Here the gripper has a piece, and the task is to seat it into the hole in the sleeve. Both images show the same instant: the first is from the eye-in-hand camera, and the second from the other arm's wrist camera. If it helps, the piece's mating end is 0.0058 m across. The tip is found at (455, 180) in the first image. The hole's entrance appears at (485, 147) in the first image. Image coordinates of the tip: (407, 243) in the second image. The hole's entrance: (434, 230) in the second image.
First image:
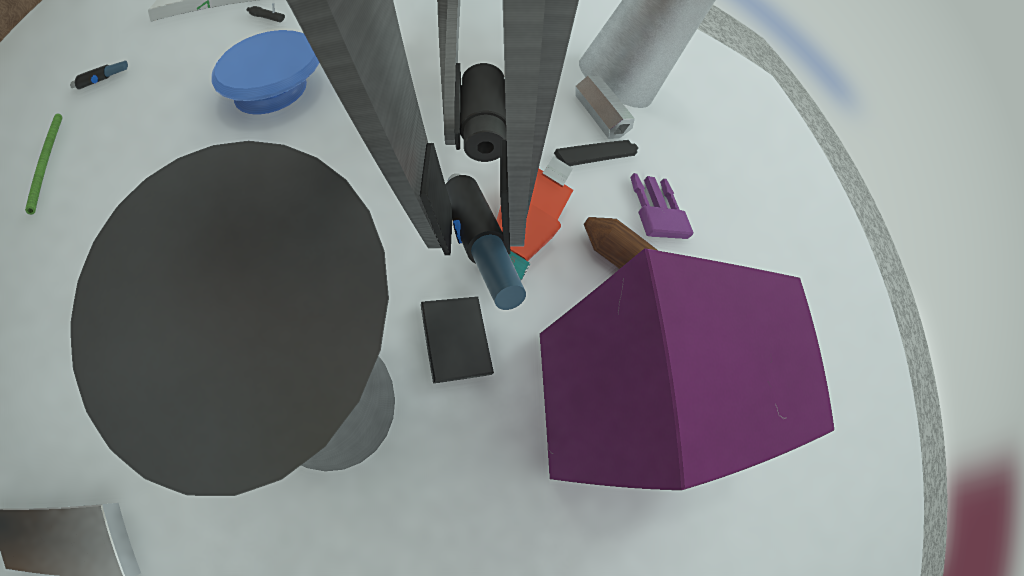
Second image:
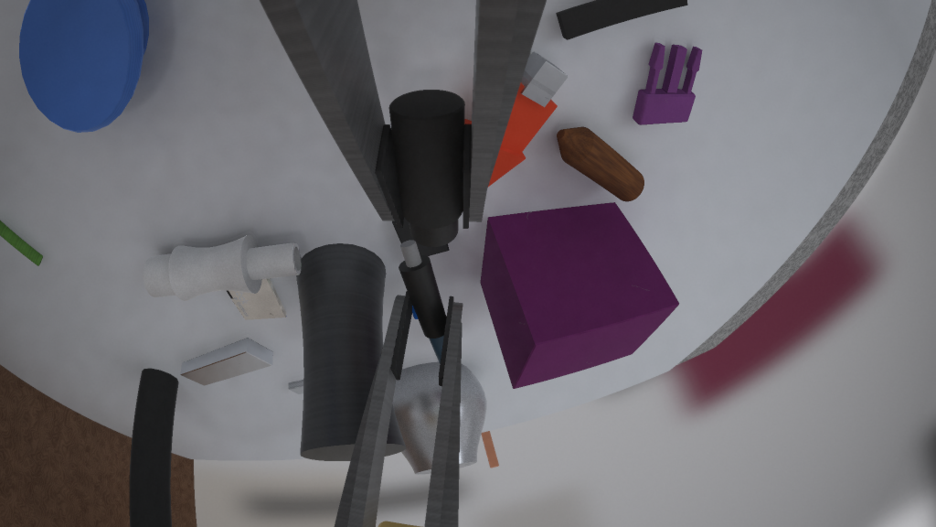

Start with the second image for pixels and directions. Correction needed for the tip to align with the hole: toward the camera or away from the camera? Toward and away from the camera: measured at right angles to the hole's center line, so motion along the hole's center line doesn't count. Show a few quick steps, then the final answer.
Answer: The second image: tip at (407, 243), hole at (434, 230)
The first image: tip at (455, 180), hole at (485, 147)
Let g be the gap along the axis, d the offset away from the second image's camera, and s the offset to the right in the second image
s ≈ -9.3 mm
In the second image it looks 3.9 mm out along the axis: 0.72 g - 0.7 d - 0.04 s = 3.9
In the first image it looks 10.7 mm out along the axis: 0.69 g + 0.71 d + 0.17 s = 10.7
Solving: g = 11.2 mm, d = 6.4 mm
So: toward
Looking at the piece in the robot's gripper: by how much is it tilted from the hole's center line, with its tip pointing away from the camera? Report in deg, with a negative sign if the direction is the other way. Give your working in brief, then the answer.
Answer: Tip at (407, 243)
30 mm back along its center line: (430, 311)
If it were straight, that would be at (415, 293)
The difference has a component of 23.6 px toward the camera
At about 2.03 px/mm, that's 23.6 / 2.03 = 11.6 mm
Its back end leans asin(11.6 / 30) = 23° that way, so its tip points away from the camera
So: 23
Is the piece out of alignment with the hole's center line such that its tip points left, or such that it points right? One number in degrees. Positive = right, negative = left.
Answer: -9
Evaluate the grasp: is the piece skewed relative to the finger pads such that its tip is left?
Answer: yes
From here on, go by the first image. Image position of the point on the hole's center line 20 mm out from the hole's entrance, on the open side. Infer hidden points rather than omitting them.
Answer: (487, 190)
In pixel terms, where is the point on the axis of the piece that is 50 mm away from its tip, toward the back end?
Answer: (499, 273)
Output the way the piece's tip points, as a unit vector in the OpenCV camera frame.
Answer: [-0.33, -0.65, 0.69]
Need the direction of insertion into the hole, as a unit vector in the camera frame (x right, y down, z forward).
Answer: [-0.08, -0.90, 0.44]
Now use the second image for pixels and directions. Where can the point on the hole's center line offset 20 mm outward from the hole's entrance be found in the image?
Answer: (437, 270)
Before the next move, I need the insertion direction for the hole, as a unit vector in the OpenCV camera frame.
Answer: [0.02, -0.65, -0.76]
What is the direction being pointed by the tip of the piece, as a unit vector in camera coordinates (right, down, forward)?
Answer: [-0.21, -0.86, -0.46]
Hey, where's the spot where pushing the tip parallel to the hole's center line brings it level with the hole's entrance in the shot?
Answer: (404, 220)
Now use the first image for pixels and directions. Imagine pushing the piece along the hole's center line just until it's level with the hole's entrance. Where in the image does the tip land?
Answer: (456, 157)
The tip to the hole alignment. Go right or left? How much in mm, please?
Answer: right, 10.3 mm
